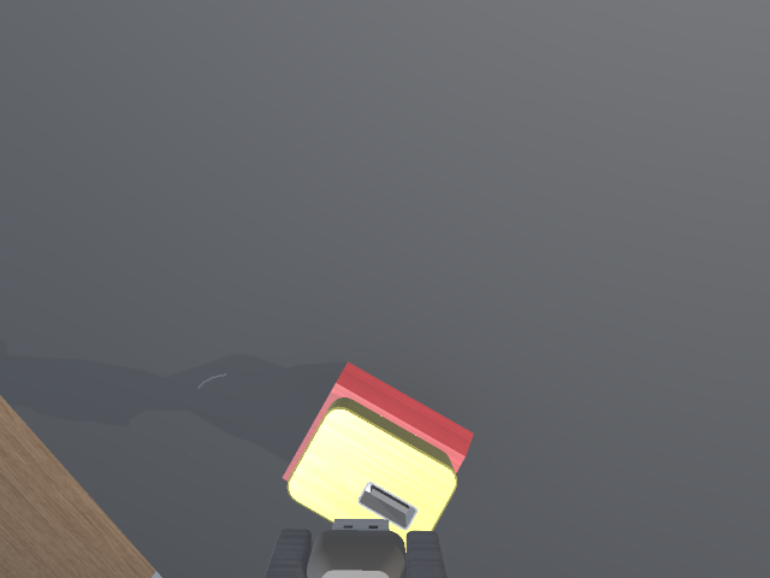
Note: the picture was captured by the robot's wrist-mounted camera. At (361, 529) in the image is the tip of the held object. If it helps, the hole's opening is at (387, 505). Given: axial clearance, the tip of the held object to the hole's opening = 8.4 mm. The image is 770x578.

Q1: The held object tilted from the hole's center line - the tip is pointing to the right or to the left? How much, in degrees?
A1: 0°
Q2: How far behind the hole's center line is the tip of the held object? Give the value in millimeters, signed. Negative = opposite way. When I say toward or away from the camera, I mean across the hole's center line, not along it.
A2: +2.9
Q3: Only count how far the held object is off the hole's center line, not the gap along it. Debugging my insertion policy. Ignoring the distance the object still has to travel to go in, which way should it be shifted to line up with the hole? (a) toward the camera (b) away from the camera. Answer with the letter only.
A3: a
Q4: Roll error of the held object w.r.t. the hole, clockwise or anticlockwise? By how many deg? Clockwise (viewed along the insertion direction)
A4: 29° anticlockwise
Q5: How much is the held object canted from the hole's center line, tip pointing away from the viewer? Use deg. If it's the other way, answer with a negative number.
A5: +1
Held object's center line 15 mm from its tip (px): (358, 553)
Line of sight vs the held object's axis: 18°
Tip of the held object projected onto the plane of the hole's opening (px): (363, 516)
